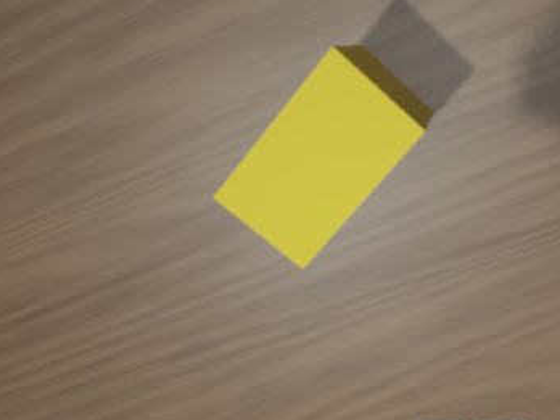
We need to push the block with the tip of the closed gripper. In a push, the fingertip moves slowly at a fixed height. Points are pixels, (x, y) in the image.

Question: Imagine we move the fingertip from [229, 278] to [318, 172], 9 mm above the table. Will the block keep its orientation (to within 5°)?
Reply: Yes.
